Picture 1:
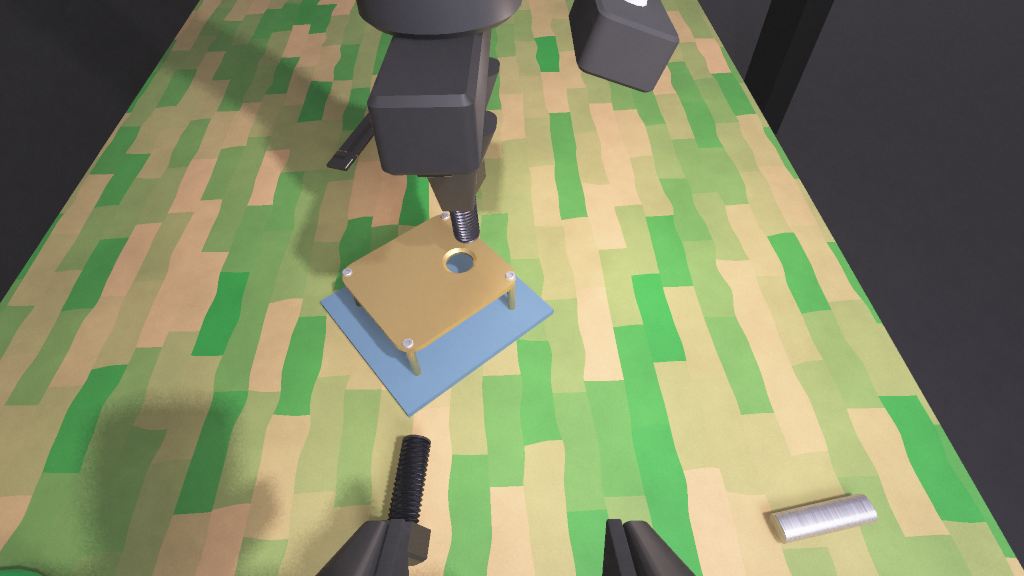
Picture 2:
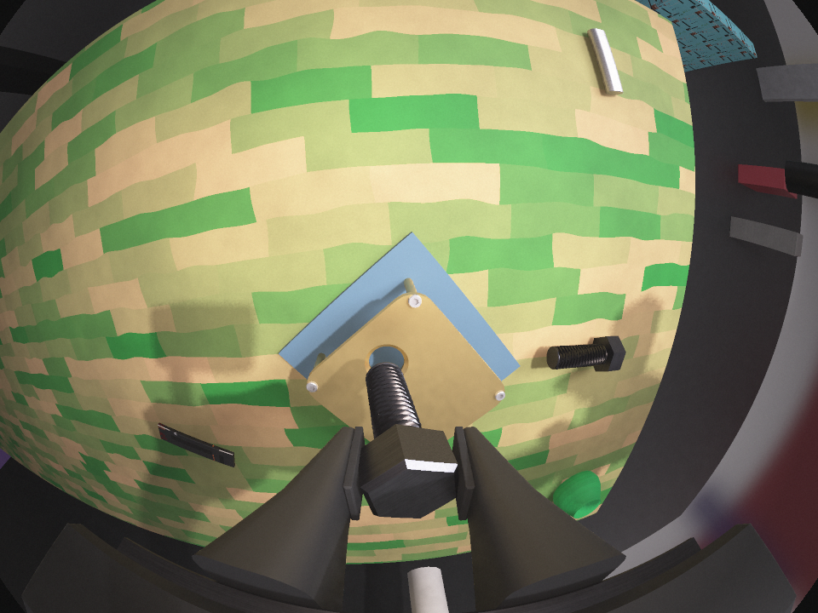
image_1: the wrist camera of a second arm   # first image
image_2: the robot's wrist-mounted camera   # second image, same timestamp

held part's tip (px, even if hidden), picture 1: (466, 233)
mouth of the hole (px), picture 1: (459, 260)
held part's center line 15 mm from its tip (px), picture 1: (464, 217)
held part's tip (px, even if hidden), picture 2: (384, 377)
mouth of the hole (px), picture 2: (386, 363)
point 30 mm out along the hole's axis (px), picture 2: (389, 401)
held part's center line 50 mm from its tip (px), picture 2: (407, 471)
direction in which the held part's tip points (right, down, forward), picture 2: [-0.19, -0.33, 0.92]
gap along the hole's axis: 22.5 mm
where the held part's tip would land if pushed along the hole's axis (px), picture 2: (383, 352)
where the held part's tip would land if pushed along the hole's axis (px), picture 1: (470, 258)

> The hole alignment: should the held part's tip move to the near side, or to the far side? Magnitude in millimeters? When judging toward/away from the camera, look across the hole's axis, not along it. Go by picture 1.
near side, 0.3 mm

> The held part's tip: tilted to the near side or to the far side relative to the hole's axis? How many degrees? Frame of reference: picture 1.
far side, 6 degrees
